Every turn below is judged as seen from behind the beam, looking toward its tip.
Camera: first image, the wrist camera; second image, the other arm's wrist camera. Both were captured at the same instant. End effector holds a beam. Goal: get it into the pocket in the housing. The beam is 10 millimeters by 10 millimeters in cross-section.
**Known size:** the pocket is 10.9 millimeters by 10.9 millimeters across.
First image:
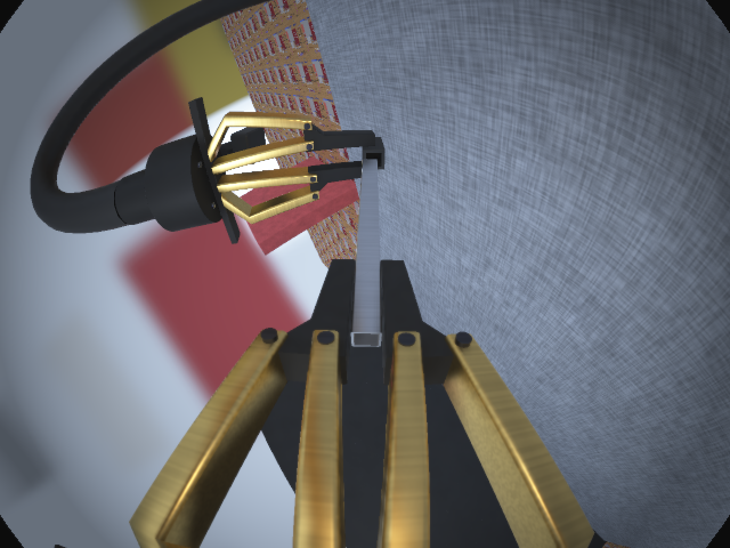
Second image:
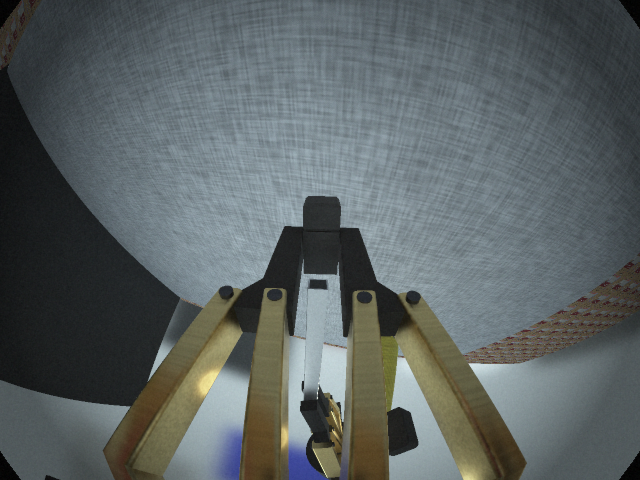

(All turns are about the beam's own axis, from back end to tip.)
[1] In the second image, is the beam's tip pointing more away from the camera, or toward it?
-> Toward
